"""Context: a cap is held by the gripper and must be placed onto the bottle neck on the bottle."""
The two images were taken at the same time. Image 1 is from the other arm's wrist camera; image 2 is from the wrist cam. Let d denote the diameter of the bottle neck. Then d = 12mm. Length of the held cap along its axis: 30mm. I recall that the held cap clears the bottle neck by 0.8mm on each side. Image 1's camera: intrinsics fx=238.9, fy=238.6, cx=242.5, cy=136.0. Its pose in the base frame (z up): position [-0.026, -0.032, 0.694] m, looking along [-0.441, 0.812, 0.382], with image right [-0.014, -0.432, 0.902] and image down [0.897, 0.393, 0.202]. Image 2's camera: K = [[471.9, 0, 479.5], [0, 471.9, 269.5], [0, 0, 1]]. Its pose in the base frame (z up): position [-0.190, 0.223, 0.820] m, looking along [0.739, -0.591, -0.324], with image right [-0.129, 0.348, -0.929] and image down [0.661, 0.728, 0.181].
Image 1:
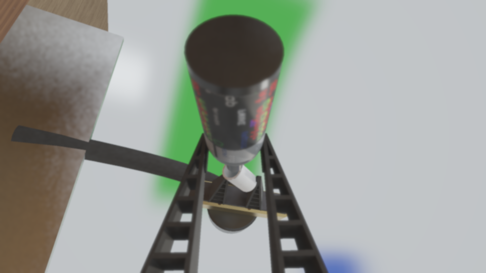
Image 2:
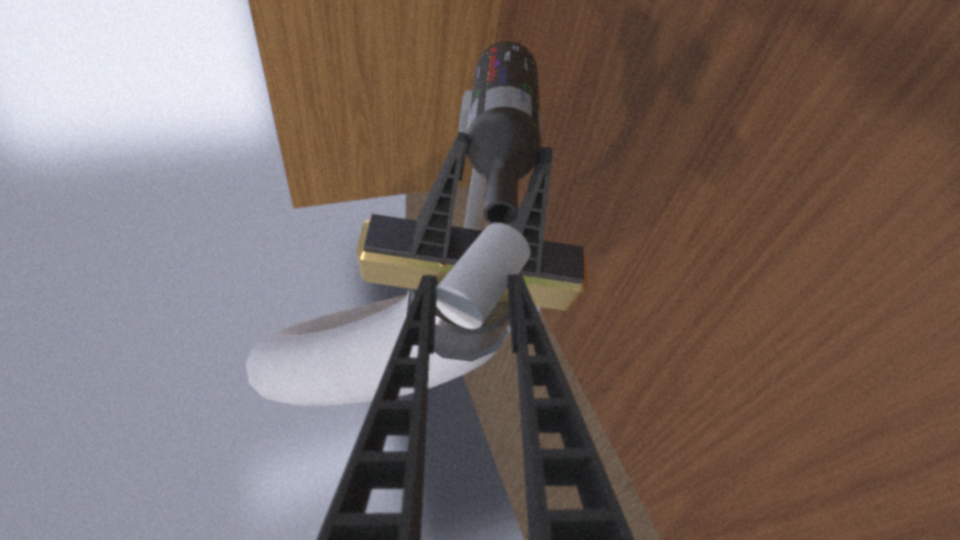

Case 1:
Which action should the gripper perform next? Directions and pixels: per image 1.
Tilt the cap's back end 26.8 deg to the left and 6.9 deg away from the viewer, pivoting on its leading end. Move the cap 2.3 mm to the right and 1.2 mm toward the viewer. Then push it straight on.
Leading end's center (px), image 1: [231, 169]
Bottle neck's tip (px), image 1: [234, 164]
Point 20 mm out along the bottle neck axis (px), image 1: [234, 172]
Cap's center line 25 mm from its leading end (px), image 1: [245, 180]
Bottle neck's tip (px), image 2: [500, 215]
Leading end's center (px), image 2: [507, 243]
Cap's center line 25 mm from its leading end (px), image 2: [466, 296]
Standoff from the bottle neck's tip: 14.8 mm
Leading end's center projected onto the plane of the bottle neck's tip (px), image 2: [507, 213]
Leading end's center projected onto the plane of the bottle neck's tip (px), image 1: [231, 162]
